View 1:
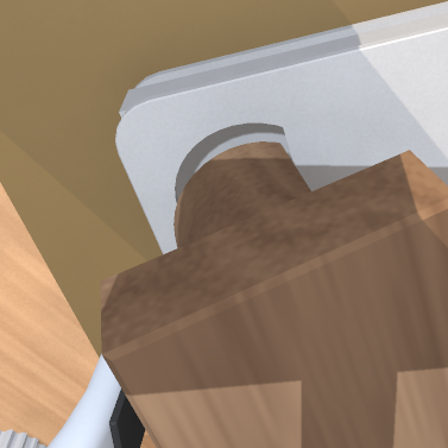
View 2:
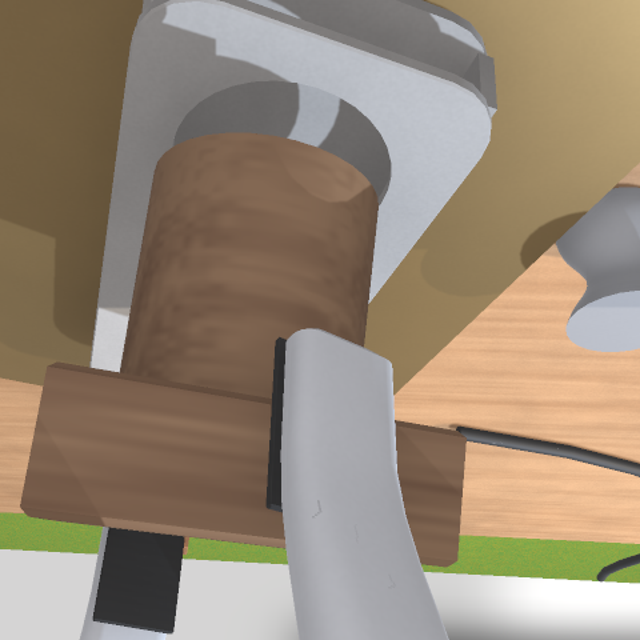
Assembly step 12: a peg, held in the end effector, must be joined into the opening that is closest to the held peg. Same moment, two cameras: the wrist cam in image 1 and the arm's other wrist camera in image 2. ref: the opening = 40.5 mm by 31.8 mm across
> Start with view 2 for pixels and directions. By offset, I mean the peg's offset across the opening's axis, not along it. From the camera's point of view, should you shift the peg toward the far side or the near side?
The far side
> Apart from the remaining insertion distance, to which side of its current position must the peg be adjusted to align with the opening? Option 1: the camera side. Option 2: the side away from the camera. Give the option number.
2
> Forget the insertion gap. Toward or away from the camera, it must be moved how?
Away from the camera
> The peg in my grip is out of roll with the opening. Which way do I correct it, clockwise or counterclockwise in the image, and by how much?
Clockwise, by 2°.
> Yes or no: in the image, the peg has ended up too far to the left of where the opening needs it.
Yes
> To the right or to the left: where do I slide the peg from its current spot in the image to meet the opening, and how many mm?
To the right, 2 mm
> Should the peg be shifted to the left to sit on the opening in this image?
No
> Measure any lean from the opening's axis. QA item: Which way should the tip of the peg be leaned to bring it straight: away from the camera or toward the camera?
The tip should be leaned 14° away from the camera.
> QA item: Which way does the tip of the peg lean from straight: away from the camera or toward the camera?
The tip leans 14° toward the camera.
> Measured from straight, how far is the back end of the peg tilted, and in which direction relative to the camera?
14°, away from the camera
